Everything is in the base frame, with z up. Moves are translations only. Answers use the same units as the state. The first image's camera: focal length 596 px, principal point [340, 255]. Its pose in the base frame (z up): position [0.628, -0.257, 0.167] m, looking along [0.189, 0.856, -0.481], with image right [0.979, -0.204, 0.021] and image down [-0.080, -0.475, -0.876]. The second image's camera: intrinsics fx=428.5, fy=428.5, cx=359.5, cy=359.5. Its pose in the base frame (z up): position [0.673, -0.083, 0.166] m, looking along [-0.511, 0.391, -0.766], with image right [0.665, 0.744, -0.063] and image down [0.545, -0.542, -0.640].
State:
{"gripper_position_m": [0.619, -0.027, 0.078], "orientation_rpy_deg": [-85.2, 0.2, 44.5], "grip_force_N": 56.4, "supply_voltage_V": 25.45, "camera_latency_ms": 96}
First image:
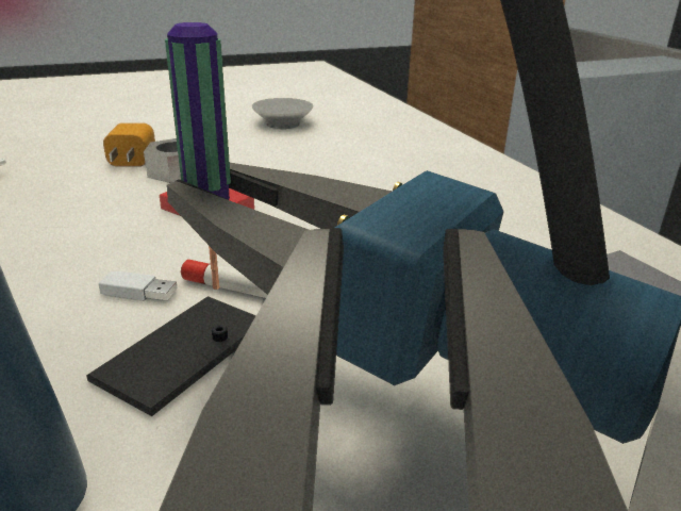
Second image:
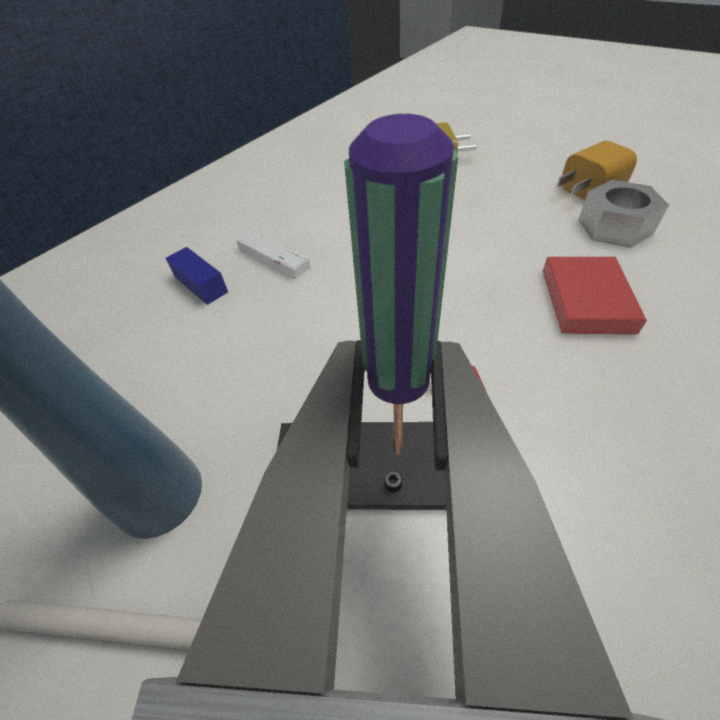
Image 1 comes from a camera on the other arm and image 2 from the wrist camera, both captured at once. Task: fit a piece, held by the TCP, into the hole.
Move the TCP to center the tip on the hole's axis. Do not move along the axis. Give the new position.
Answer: [0.619, -0.029, 0.078]
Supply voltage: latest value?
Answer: 25.45 V
